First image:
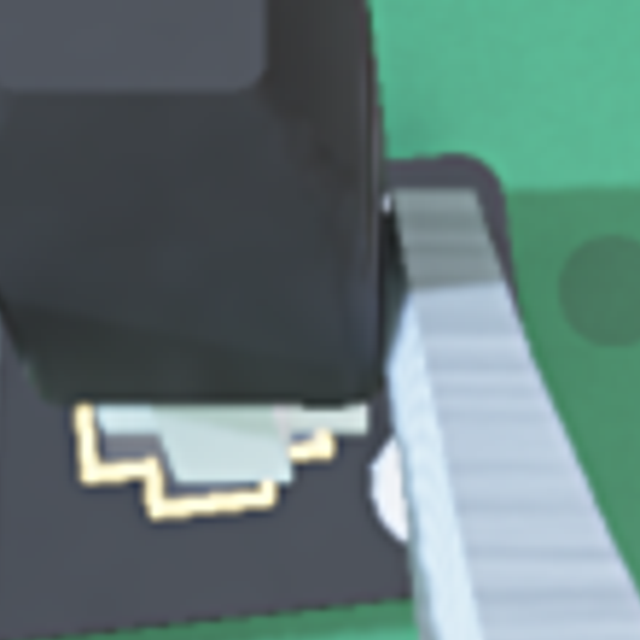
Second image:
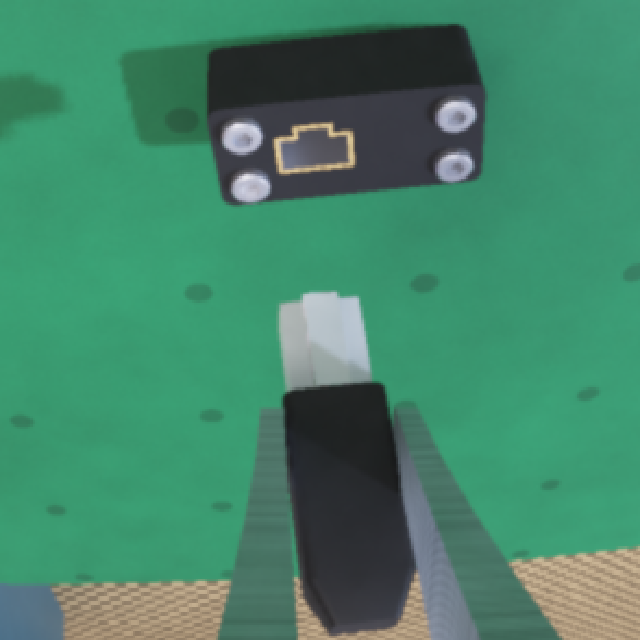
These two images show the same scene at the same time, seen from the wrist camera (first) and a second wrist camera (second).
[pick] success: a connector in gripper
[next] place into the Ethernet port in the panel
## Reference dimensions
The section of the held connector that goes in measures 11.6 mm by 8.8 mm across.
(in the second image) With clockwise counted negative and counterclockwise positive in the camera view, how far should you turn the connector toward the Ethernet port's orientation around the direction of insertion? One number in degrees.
+7°
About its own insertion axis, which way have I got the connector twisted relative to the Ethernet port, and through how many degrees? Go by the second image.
Clockwise, through 7 degrees.
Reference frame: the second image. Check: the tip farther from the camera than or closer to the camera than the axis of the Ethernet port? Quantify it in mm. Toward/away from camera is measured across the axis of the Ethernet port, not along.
closer, 1.3 mm
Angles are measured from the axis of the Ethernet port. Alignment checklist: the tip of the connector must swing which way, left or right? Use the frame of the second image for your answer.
right
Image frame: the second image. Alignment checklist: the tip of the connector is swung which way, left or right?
left
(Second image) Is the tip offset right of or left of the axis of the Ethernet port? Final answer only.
left
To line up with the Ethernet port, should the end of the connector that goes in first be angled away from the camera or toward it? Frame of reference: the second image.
away
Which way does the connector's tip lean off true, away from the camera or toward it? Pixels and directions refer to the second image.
Toward
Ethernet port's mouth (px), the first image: [199, 390]
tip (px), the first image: [236, 358]
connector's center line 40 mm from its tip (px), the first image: [152, 58]
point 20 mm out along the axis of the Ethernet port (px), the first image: [192, 361]
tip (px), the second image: [317, 309]
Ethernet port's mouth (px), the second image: [314, 152]
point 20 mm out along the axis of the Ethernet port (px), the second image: [323, 237]
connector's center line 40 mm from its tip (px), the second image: [356, 571]
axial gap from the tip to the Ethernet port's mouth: 35.5 mm
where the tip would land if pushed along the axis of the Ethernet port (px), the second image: [302, 148]
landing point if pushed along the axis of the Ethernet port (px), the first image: [241, 410]
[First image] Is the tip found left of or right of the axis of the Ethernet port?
right
